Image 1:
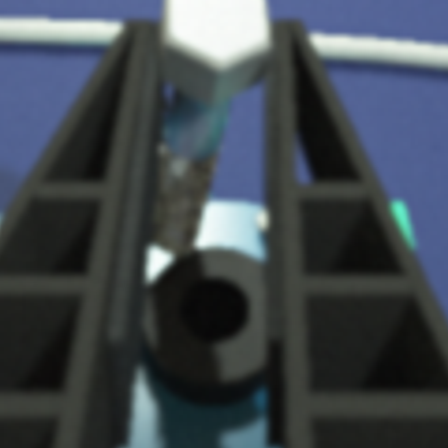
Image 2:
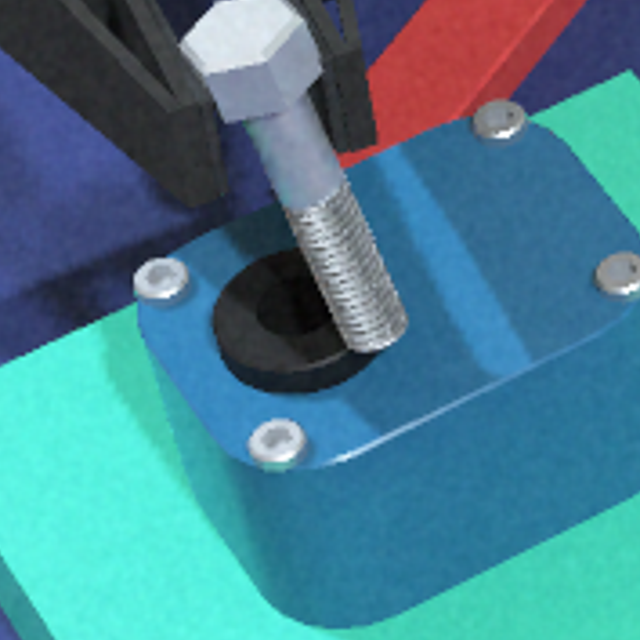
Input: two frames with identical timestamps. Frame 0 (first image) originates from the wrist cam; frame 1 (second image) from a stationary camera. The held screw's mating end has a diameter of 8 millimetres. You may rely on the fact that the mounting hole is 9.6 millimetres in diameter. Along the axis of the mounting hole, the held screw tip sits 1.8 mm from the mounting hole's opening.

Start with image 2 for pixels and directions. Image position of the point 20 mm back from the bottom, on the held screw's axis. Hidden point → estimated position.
(316, 198)
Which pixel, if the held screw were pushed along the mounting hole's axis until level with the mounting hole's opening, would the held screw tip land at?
(379, 341)
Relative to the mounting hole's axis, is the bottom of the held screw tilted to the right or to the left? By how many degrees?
Right, 7 degrees
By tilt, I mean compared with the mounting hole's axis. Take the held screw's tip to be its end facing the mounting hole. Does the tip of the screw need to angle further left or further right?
Further left
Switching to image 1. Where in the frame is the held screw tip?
(174, 230)
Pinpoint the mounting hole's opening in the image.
(215, 308)
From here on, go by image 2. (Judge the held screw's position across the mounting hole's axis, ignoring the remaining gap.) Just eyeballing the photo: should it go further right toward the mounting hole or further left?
It should go further left.
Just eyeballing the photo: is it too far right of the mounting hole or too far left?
It's too far right.
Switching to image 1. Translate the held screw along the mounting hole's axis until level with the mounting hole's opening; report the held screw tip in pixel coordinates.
(173, 239)
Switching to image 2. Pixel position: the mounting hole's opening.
(297, 306)
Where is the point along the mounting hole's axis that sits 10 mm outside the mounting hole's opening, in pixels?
(279, 245)
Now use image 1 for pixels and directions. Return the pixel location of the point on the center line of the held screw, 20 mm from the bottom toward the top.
(192, 142)
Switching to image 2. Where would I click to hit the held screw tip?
(376, 330)
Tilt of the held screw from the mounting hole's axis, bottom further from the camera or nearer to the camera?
Nearer
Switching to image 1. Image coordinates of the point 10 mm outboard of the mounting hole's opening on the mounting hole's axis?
(218, 254)
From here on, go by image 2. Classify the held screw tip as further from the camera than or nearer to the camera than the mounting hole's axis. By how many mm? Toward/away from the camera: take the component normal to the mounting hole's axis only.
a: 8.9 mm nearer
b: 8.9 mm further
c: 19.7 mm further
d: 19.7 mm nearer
a
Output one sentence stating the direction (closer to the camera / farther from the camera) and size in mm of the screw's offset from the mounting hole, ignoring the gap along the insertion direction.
The screw is 8.9 mm closer to the camera.
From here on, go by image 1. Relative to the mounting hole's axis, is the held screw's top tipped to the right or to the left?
Right
